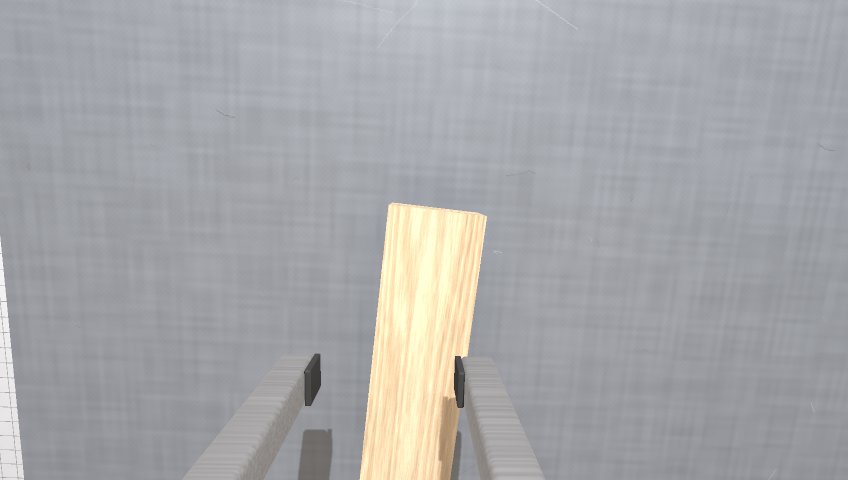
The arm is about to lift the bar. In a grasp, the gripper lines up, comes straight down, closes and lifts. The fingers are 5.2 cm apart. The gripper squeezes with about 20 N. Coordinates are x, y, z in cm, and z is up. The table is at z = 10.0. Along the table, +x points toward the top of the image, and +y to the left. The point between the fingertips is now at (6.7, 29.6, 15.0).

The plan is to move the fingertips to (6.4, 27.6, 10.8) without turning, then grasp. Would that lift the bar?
No.

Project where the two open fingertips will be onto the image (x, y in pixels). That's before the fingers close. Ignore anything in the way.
(382, 334) and (485, 336)

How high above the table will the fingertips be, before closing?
0.8 cm
